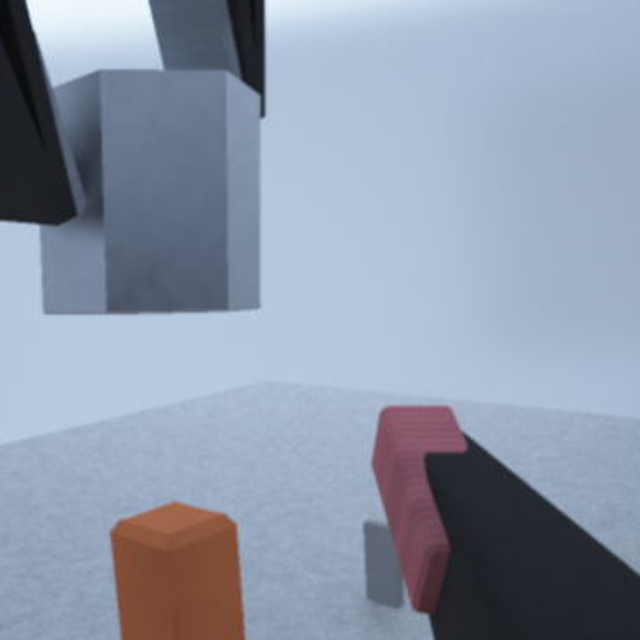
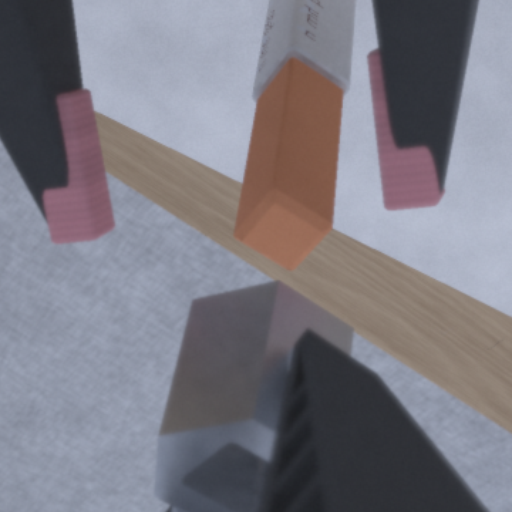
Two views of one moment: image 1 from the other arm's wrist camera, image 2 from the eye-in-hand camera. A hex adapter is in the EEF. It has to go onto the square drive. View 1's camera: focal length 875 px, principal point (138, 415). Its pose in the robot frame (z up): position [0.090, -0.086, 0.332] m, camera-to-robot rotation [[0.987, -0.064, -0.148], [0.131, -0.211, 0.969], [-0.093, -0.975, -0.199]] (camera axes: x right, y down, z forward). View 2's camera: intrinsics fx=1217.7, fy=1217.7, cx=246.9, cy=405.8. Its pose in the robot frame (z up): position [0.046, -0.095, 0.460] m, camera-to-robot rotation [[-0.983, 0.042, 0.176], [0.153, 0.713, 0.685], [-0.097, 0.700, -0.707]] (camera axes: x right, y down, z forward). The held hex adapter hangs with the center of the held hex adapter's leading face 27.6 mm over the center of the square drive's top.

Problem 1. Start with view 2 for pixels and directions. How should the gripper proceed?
Tilt the hex adapter's back end 2° to the right and 5° nearer to the camera, pivoting on its leading end. Turn it 3° anticlockwise, as seen from its back end. Then guide it straight on.
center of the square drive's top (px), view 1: (172, 517)
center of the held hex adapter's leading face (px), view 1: (153, 311)
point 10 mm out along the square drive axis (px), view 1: (165, 444)
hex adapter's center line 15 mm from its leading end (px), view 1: (151, 191)
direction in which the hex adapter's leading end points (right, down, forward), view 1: [0.02, 0.99, 0.14]
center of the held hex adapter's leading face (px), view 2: (268, 344)
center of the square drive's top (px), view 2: (282, 236)
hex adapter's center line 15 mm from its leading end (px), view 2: (254, 418)
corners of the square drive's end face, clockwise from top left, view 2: (274, 199), (325, 231), (289, 271), (239, 240)
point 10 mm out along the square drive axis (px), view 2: (277, 273)
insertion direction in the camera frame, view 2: [0.10, -0.70, 0.71]
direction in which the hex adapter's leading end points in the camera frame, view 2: [0.15, -0.75, 0.64]
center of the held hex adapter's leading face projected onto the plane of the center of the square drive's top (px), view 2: (282, 235)
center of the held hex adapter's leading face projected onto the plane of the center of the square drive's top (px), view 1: (171, 517)
